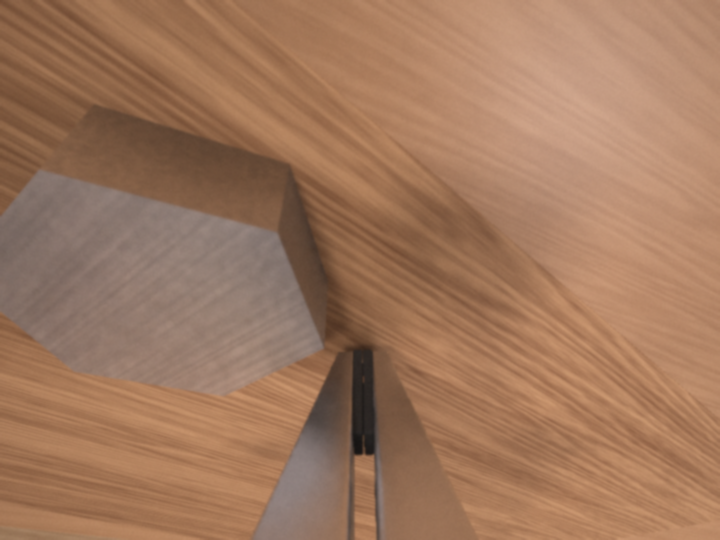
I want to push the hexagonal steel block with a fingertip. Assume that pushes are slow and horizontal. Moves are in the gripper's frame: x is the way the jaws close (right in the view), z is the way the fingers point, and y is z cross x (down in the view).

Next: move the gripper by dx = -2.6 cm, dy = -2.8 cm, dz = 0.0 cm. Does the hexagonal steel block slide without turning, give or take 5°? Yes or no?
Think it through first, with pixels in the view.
The push goes from (363, 362) to (251, 301).
In the view, it goes mostly left.
The center of mass is at (171, 277). Projected to the push's height, it's at (177, 261).
The push's line passes through the center of mass.
Pushing left, through the center of mass, slides it with almost no turn.
Answer: Yes

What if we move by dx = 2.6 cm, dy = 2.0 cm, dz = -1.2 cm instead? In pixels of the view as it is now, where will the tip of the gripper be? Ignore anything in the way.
(450, 431)
